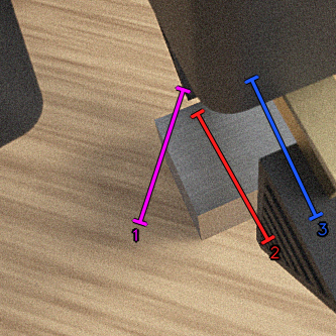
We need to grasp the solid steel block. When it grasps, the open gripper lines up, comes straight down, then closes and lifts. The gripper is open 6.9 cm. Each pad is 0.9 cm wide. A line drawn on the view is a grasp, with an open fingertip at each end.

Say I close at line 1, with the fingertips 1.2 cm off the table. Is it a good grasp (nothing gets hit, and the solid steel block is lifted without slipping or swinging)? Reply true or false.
false
